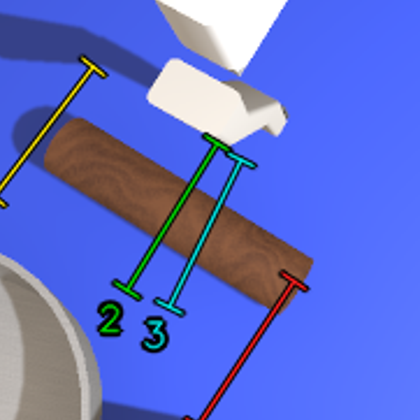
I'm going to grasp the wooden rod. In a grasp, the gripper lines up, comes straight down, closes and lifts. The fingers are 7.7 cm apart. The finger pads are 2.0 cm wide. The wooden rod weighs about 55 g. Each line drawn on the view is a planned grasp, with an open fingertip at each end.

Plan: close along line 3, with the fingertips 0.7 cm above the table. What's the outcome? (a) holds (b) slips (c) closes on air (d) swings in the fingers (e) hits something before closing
a
